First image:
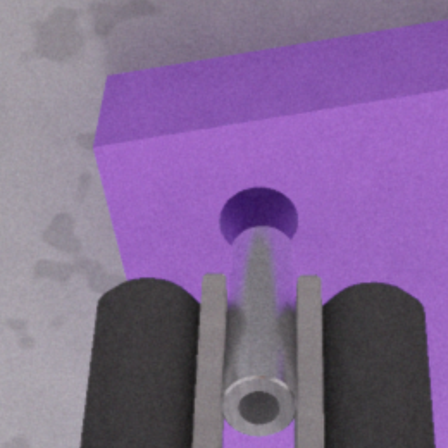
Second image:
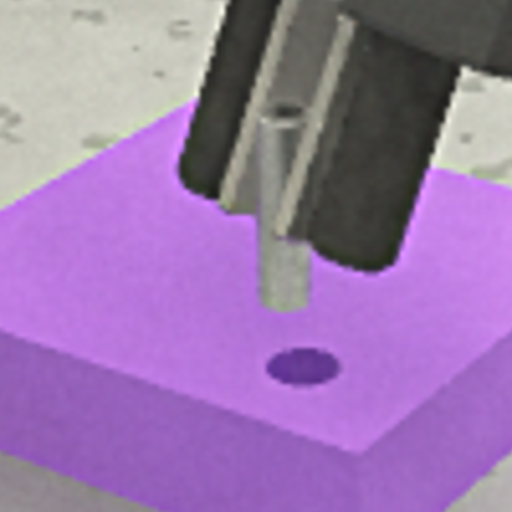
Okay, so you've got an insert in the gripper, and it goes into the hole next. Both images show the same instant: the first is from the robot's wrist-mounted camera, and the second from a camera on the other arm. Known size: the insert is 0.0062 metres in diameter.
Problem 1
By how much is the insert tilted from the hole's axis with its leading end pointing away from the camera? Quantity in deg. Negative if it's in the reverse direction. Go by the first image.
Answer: 1

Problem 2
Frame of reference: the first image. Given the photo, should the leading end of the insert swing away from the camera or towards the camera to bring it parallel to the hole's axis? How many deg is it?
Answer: towards, 1°

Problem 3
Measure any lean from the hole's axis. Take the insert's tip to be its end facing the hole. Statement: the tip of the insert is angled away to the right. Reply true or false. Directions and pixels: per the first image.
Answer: true

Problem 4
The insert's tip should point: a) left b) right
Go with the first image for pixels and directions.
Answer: a

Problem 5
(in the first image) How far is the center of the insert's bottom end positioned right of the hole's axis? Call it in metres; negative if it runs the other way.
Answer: 0.0002

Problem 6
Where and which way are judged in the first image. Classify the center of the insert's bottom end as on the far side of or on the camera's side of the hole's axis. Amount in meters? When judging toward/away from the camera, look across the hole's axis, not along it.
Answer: camera's side, 0.0026 m

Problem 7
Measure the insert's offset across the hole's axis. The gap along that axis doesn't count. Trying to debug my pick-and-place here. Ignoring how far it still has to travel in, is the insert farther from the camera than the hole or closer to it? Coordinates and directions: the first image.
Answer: Closer
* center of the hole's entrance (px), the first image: (258, 221)
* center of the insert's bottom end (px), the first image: (262, 253)
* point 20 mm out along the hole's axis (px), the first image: (265, 340)
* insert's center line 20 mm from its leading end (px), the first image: (259, 388)
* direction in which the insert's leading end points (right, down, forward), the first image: [0.00, -0.39, 0.92]
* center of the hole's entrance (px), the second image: (303, 367)
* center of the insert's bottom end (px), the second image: (285, 297)
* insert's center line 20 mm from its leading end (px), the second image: (285, 132)
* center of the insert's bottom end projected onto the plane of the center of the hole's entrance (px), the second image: (287, 375)
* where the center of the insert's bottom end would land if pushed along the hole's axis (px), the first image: (259, 200)
